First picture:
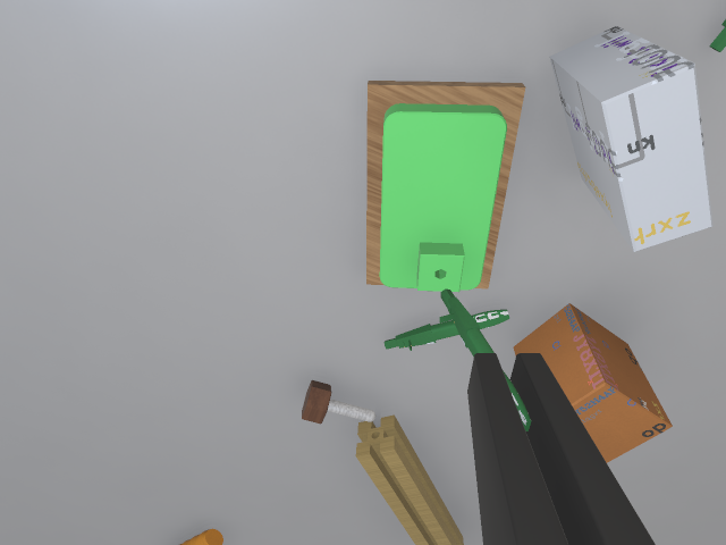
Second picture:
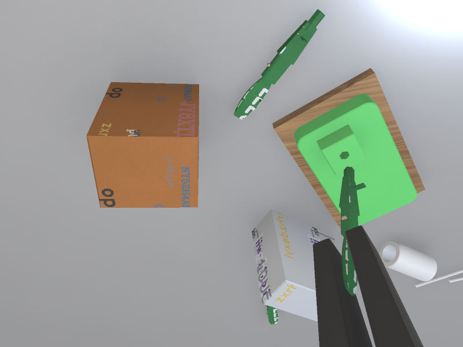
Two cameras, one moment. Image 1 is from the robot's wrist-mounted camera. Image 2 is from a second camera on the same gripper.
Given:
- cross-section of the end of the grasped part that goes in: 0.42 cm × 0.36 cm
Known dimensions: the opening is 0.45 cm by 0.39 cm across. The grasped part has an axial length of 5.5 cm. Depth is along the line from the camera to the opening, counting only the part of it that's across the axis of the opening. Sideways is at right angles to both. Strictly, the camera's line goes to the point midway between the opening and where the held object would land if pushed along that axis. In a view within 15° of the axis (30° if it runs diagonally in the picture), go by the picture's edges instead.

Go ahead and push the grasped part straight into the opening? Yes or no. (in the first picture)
No. Swing the grasped part's rear end 17° left and 4° towards the camera, pivoting on its tip. Twist it 7° clockwise, as seen from its rear end. Shift the grasped part 0.9 mm left and 0.7 mm towards the camera. Then slide it straight in.
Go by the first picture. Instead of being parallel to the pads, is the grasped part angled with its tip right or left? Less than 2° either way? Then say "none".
Left
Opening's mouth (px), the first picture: (440,274)
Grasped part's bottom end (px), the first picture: (445,293)
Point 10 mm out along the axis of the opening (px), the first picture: (442,291)
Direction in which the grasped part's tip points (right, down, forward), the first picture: [-0.24, -0.57, 0.79]
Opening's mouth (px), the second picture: (344,155)
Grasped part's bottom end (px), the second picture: (349,169)
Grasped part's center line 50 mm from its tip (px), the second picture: (350,278)
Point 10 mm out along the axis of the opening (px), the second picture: (351,169)
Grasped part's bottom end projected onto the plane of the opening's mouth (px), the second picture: (341,155)
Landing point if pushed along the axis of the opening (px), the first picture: (443,275)
